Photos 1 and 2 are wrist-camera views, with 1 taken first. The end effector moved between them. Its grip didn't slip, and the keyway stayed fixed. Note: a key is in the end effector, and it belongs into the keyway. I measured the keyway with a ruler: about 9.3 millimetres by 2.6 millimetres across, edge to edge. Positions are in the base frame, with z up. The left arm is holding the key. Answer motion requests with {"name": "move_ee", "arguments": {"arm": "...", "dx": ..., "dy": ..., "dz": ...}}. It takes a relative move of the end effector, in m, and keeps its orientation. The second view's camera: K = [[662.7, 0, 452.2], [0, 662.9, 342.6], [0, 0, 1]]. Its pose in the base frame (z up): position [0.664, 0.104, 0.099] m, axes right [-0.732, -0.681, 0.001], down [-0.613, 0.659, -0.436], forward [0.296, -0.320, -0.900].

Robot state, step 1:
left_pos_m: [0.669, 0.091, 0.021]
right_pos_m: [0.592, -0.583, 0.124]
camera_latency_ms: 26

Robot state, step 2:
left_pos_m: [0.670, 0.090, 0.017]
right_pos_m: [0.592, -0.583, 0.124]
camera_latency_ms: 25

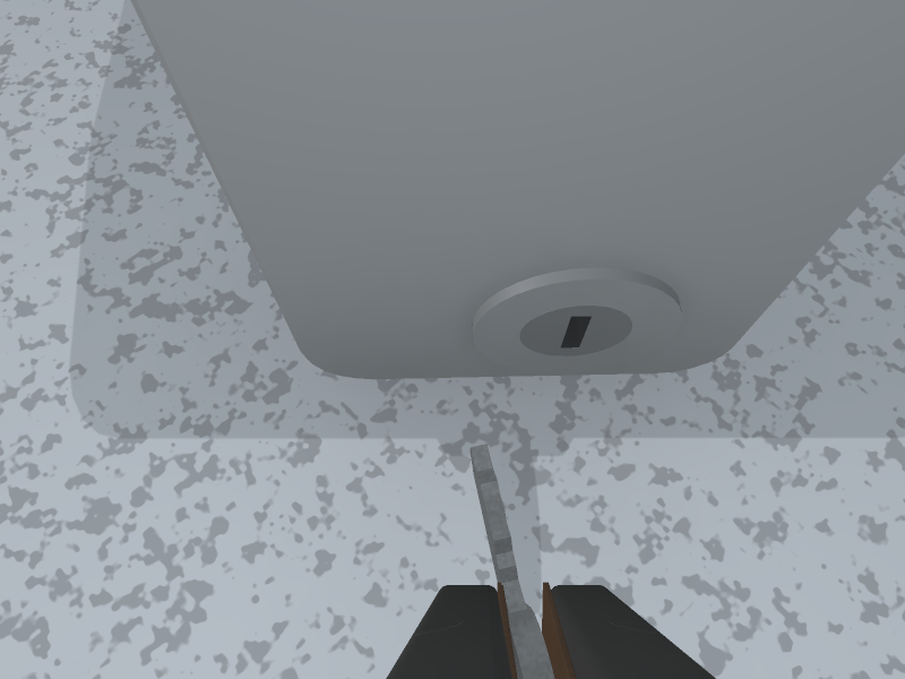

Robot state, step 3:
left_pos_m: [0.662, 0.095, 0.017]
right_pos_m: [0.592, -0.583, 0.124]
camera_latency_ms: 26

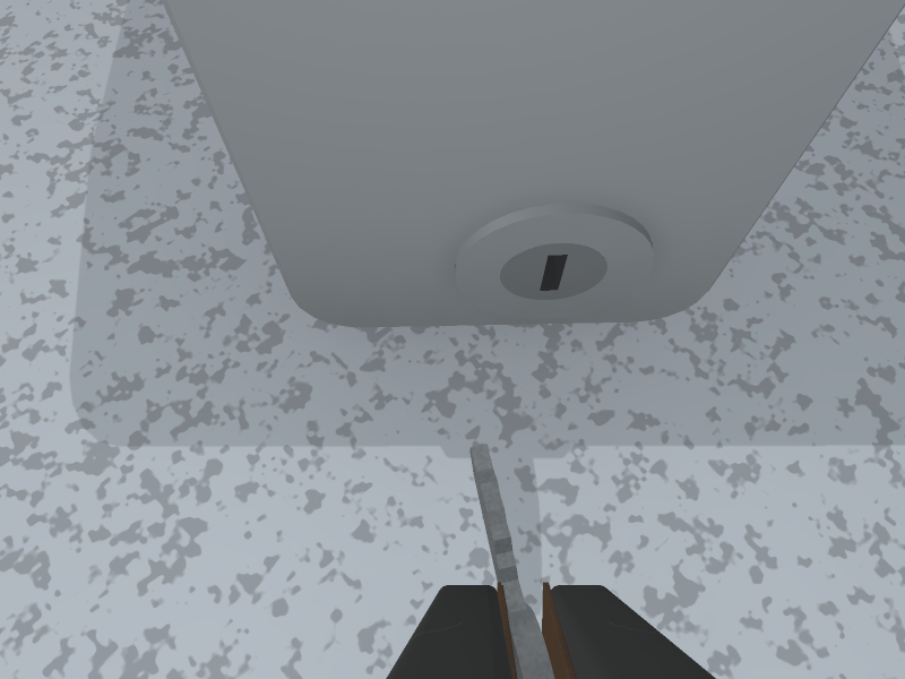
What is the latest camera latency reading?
26 ms
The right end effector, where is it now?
[0.592, -0.583, 0.124]
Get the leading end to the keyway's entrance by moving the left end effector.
{"name": "move_ee", "arguments": {"arm": "left", "dx": 0.009, "dy": -0.025, "dz": 0.000}}
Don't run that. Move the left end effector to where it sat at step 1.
{"name": "move_ee", "arguments": {"arm": "left", "dx": 0.007, "dy": -0.004, "dz": 0.004}}
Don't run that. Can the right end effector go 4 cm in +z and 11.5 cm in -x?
{"name": "move_ee", "arguments": {"arm": "right", "dx": -0.115, "dy": 0.000, "dz": 0.040}}
